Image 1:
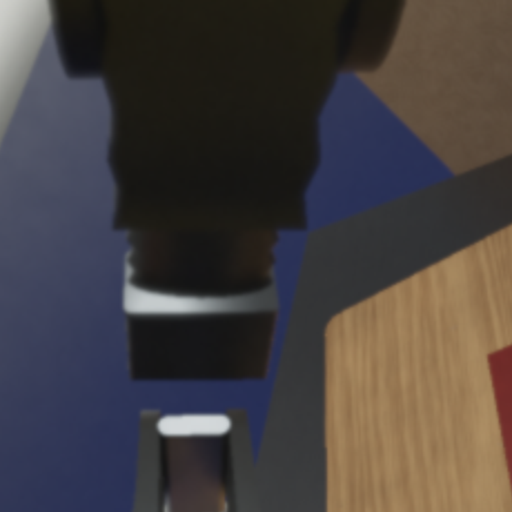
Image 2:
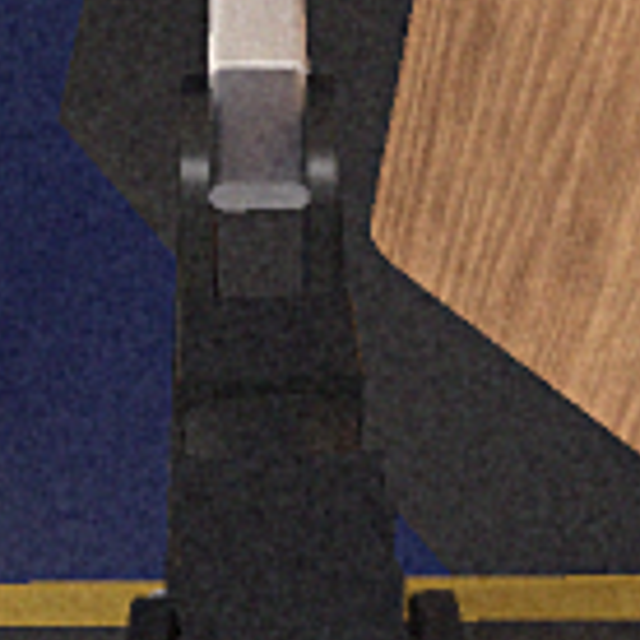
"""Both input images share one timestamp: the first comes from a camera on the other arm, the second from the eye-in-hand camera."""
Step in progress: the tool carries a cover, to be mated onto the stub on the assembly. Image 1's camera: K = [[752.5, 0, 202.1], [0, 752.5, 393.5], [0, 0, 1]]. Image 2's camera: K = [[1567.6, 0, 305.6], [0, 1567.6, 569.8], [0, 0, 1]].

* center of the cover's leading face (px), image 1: [196, 352]
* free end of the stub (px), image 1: [194, 424]
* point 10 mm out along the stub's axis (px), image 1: [193, 387]
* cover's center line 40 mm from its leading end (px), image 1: [211, 86]
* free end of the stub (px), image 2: [259, 196]
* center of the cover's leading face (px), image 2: [265, 335]
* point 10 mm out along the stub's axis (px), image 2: [260, 244]
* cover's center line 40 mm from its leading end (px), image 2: [285, 604]
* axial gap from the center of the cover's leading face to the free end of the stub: 0.0224 m
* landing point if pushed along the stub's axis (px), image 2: [263, 221]
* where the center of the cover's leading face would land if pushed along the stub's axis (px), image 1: [197, 441]
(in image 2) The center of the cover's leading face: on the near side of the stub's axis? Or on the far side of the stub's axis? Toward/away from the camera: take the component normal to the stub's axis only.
far side
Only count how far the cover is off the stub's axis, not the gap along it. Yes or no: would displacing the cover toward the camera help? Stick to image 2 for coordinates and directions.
Yes
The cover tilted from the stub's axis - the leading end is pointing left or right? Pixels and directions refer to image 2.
left
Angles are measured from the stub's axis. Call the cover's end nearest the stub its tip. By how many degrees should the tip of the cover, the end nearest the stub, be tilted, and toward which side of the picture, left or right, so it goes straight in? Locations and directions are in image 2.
2° to the right
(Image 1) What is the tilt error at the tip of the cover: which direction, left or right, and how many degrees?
Left, 2°
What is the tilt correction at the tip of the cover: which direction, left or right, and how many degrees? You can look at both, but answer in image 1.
Right, 2°
